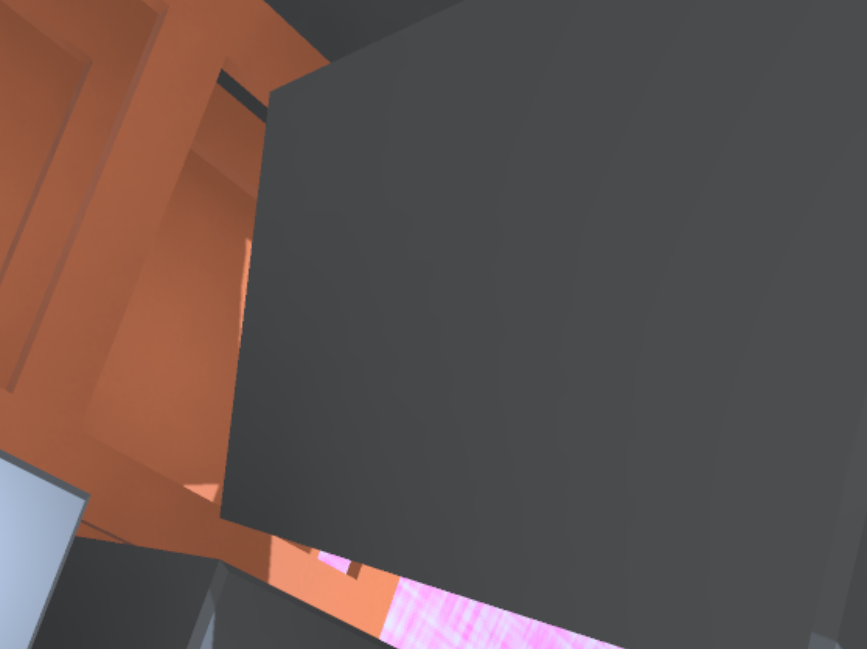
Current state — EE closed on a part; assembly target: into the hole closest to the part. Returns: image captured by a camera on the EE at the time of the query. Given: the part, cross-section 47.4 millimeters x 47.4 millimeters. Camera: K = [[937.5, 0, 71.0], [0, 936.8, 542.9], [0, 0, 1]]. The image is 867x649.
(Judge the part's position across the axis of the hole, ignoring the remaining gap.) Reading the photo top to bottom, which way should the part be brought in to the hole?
Toward the top

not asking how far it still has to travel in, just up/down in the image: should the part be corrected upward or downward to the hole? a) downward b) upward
b

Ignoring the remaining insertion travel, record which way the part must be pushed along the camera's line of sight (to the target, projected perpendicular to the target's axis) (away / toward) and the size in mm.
Toward, 1.0 mm

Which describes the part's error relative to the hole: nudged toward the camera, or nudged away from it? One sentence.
It's nudged away from the camera.

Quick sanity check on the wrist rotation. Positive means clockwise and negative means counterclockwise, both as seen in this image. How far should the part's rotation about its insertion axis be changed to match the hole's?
21°

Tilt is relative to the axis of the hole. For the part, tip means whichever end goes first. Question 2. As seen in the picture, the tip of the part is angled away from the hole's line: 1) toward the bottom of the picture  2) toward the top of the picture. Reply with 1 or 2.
2

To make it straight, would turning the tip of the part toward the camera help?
Yes
